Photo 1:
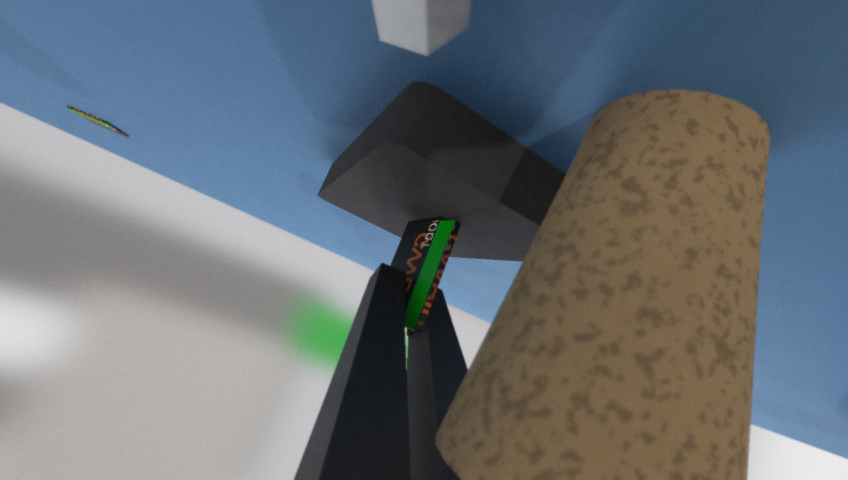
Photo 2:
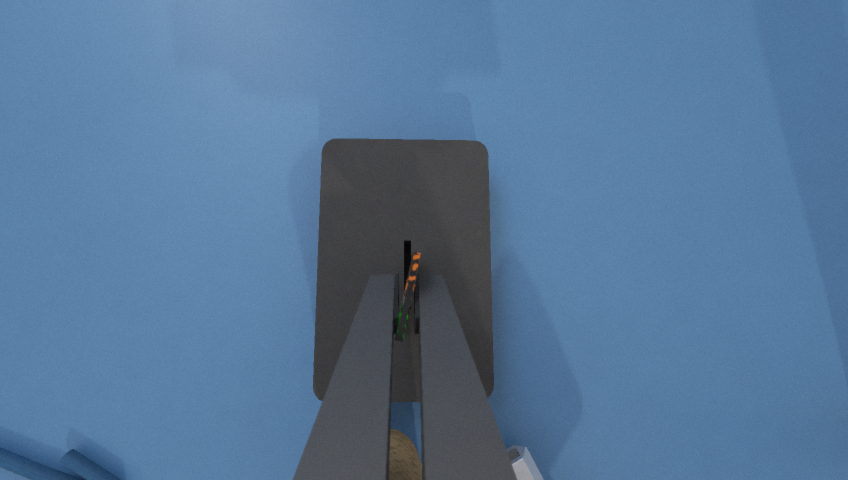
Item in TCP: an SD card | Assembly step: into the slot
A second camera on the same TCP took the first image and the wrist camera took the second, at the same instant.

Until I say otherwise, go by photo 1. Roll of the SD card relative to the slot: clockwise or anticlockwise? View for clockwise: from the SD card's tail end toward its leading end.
clockwise
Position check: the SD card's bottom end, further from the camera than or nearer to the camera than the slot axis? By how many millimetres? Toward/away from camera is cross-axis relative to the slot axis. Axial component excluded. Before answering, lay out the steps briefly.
Leading end at [432, 222], slot at [427, 220]
Gap along the axis ≈ 0.9 mm
Pushed straight in, it lands at [433, 219]
Its miss has a component of 3.7 px nearer to the camera
Scale that way ≈ 0.75 px/mm
Offset = 3.7 / 0.75 = 4.9 mm
Final answer: 4.9 mm nearer
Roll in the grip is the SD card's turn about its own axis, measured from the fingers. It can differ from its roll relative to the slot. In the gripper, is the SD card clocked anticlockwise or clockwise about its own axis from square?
clockwise
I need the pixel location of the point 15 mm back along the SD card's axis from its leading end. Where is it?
[415, 267]
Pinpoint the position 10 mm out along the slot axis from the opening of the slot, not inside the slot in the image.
[415, 249]
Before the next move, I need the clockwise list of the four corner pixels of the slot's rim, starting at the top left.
[409, 221], [441, 216], [448, 219], [415, 224]
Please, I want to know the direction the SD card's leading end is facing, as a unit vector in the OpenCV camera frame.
[0.36, -0.90, 0.24]
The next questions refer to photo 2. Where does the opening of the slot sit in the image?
[407, 274]
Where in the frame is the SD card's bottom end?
[407, 289]
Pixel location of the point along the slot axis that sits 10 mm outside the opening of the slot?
[407, 273]
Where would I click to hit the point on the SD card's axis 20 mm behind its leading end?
[408, 293]
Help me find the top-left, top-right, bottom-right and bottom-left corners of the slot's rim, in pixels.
[404, 240], [411, 240], [410, 309], [403, 309]
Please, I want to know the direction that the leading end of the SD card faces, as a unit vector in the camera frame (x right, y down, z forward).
[-0.04, 0.08, 1.00]
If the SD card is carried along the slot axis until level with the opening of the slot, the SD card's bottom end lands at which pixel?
[407, 289]
